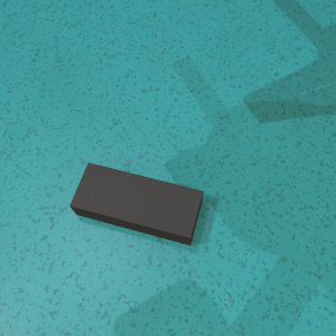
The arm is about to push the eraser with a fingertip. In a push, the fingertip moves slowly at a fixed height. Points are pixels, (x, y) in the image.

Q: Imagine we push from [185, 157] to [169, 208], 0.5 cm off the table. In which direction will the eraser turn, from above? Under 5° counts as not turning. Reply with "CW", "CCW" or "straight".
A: CW

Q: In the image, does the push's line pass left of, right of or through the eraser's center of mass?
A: Right of it

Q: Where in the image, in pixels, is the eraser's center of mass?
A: [138, 203]
